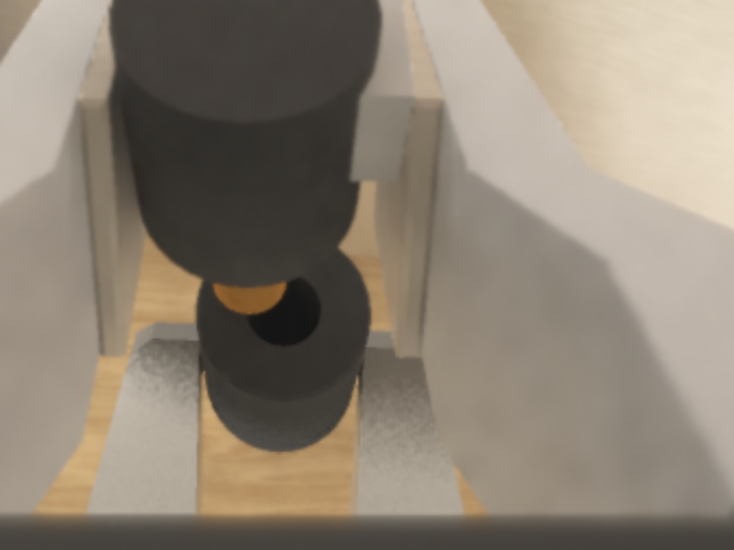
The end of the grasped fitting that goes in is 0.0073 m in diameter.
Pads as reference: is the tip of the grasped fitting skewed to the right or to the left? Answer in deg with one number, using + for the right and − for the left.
0
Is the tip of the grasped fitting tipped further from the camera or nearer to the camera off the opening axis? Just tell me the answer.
Nearer
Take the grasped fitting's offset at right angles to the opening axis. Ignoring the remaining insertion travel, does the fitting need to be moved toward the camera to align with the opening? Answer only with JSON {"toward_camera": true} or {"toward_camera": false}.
{"toward_camera": true}
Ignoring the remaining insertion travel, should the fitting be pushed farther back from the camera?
No.
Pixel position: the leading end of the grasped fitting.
[249, 281]
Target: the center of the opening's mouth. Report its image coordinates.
[283, 308]
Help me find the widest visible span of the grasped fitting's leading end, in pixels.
73
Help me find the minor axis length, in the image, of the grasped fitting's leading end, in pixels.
67
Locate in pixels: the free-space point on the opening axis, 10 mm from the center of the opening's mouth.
[285, 272]
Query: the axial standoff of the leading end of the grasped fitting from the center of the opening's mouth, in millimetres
3
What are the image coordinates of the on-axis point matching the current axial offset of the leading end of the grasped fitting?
[283, 299]
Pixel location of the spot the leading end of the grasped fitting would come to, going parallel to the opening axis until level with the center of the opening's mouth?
[249, 290]
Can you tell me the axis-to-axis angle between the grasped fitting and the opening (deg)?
7
